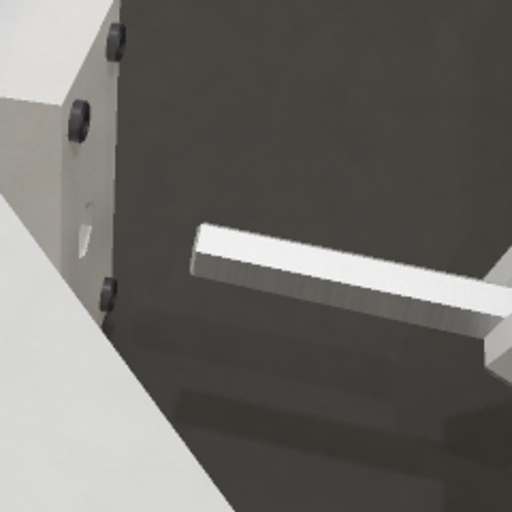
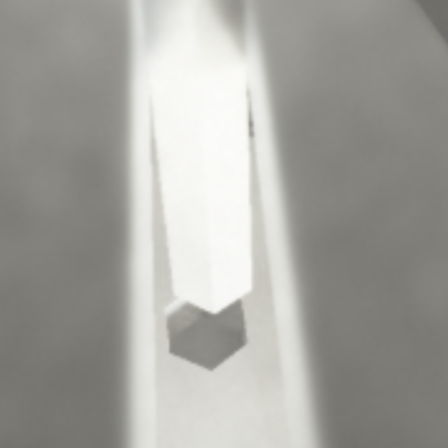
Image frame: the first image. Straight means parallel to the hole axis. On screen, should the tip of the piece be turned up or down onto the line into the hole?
down
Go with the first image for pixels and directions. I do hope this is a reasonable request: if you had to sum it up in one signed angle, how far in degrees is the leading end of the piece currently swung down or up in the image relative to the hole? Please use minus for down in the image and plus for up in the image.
+2°
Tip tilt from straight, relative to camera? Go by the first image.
2° toward the camera.
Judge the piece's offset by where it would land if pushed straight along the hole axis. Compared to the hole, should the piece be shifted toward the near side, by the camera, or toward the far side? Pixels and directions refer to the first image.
Toward the far side, 1.0 mm.
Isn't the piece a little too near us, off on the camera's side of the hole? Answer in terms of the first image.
Yes
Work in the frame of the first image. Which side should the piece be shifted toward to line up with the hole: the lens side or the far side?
the far side
